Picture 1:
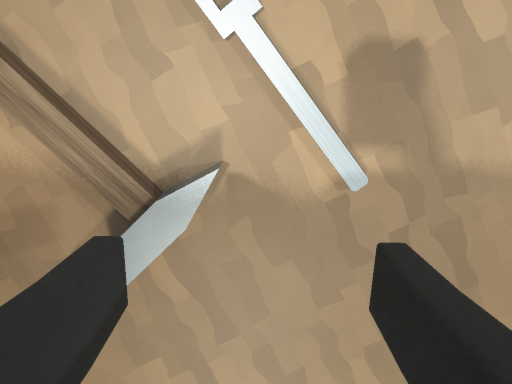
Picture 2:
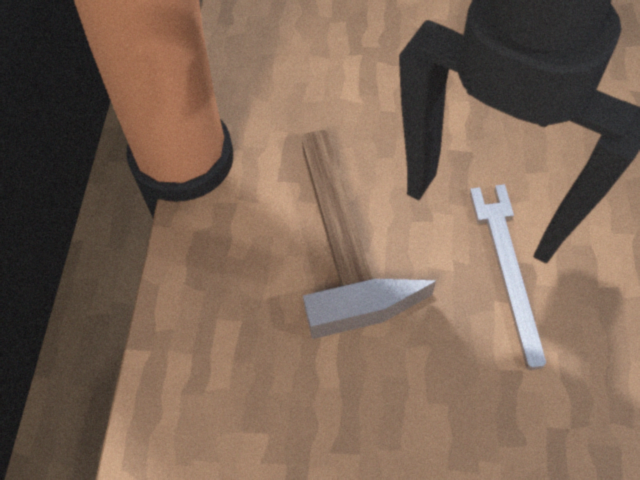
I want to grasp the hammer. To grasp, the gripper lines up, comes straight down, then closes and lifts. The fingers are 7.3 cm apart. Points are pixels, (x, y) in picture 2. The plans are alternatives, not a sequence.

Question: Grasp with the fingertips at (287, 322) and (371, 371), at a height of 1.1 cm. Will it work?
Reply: No.

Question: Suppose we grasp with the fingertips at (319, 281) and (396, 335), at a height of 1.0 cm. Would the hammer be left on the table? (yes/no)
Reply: no

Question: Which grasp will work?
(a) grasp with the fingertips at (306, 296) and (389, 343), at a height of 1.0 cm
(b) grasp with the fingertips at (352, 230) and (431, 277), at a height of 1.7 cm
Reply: (a)
